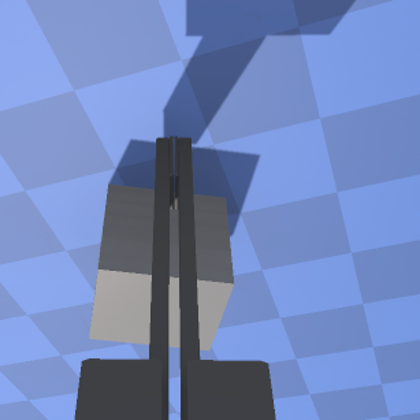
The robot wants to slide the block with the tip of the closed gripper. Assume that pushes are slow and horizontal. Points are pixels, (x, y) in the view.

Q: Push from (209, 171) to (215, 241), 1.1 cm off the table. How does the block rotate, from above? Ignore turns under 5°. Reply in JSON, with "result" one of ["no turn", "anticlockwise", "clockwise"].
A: {"result": "clockwise"}

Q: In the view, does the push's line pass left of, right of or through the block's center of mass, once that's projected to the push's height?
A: Right of it

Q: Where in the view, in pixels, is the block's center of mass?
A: (158, 267)

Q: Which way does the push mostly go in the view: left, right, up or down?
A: down
